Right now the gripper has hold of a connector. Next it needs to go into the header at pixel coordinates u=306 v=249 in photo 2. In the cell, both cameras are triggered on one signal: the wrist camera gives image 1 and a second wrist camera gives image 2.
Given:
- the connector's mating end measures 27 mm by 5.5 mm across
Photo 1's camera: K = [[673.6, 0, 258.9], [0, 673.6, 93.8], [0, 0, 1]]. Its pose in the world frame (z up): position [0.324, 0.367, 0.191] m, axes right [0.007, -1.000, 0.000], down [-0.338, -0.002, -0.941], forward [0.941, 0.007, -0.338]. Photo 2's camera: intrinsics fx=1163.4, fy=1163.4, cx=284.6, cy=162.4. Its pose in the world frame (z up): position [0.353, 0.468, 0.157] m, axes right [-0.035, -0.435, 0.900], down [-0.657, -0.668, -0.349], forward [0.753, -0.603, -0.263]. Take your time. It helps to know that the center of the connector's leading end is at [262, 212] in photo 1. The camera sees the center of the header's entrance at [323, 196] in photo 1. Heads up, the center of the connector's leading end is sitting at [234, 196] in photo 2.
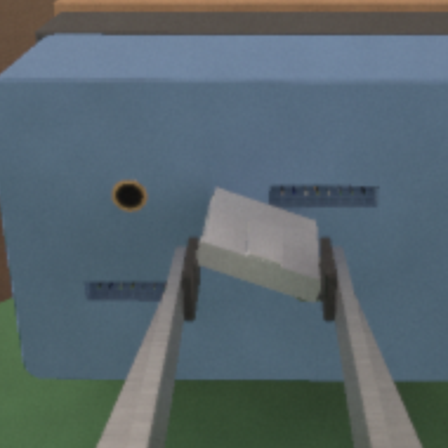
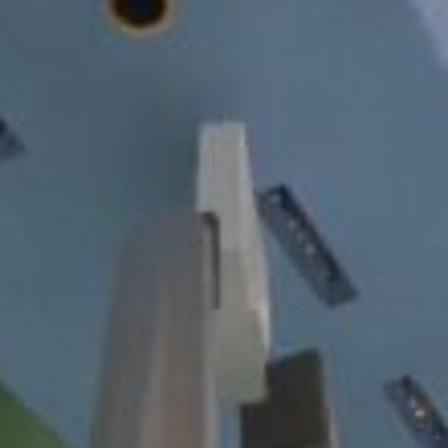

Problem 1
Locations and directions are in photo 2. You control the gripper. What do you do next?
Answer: Twist the connector 19.8 deg counterclockwise, as seen from its rear end. Shift the connector 10.3 mm right and 12.3 mm away from the camera. Then guide it straight in.
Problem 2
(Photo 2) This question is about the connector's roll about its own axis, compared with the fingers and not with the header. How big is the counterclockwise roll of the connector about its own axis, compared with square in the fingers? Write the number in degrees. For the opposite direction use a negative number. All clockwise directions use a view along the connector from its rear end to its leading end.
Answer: -19.8
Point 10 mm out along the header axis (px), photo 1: [327, 216]
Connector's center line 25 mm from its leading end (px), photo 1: [258, 269]
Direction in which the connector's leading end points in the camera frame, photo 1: [0.04, -0.34, 0.94]
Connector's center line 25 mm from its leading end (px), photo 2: [232, 325]
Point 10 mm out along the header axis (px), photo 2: [309, 298]
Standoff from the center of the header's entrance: 0.8 mm
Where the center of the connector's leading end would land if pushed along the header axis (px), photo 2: [234, 192]
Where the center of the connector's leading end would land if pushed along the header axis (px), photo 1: [262, 210]
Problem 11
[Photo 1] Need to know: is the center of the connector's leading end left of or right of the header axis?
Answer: Left
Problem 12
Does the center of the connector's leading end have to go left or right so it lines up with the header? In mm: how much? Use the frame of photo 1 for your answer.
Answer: Right, 15.8 mm
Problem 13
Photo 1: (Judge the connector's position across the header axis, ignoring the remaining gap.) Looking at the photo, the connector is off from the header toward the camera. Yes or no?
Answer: No
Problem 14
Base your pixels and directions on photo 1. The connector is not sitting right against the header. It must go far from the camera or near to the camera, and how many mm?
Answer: Near to the camera, by 2.8 mm.
